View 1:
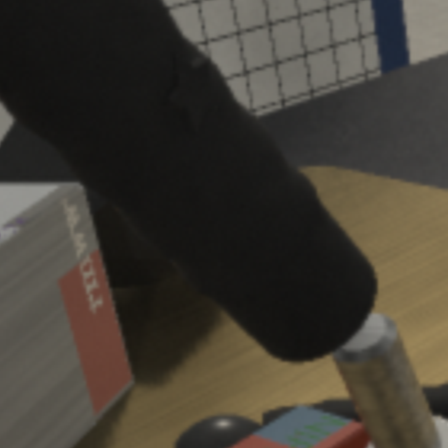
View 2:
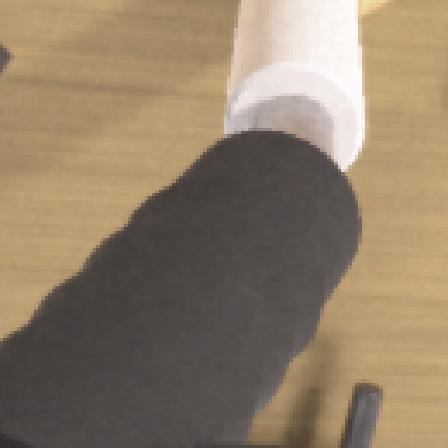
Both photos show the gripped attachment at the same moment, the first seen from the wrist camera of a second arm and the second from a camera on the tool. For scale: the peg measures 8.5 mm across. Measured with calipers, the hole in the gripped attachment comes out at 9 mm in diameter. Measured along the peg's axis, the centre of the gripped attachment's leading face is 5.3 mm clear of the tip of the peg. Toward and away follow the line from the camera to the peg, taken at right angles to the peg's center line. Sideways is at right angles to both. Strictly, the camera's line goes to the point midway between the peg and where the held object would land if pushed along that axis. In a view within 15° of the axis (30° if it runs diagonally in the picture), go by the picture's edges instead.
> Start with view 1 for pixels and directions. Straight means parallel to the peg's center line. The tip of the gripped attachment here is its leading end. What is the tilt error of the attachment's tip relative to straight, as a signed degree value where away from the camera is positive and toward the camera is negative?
+8°

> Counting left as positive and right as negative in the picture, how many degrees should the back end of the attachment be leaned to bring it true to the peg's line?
-13°
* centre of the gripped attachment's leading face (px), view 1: [316, 304]
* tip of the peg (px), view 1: [360, 331]
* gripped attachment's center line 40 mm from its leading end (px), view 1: [101, 72]
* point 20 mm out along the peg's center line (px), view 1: [304, 200]
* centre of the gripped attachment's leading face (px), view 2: [270, 215]
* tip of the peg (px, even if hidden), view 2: [290, 223]
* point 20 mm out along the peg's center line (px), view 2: [286, 330]
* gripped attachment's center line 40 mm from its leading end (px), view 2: [99, 424]
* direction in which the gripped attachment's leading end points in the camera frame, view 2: [0.44, -0.30, 0.85]
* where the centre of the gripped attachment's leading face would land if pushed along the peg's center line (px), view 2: [272, 190]
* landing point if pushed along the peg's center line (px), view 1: [331, 336]
